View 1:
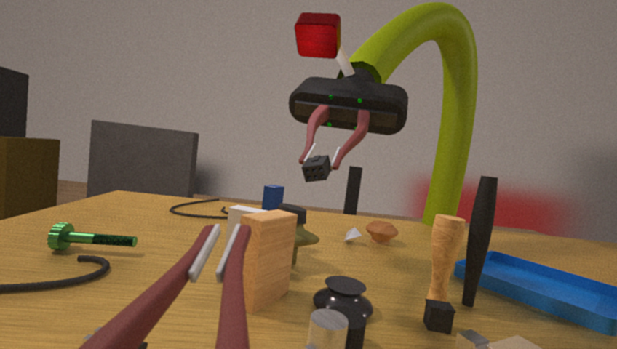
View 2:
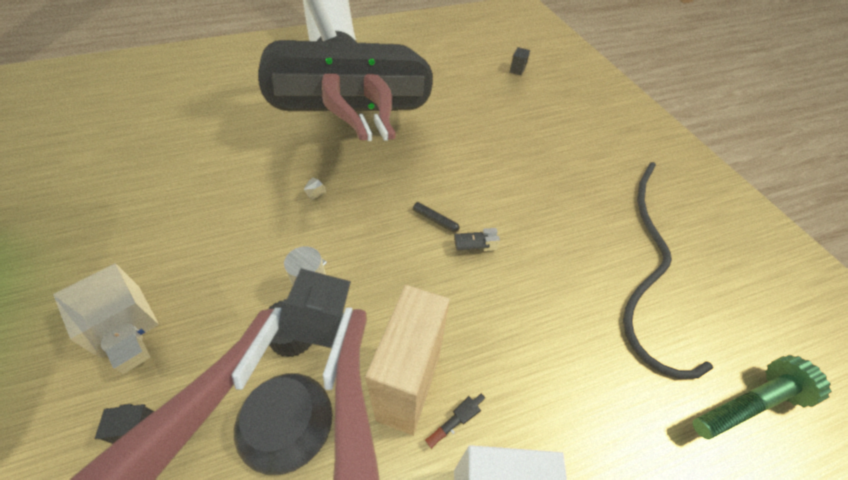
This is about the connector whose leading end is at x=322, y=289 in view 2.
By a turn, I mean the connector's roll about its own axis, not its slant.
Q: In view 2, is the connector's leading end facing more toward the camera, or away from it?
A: away
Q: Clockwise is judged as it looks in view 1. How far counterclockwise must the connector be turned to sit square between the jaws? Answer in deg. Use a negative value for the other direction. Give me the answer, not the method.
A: -19
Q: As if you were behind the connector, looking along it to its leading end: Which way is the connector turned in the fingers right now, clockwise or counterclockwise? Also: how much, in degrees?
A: clockwise, 19°
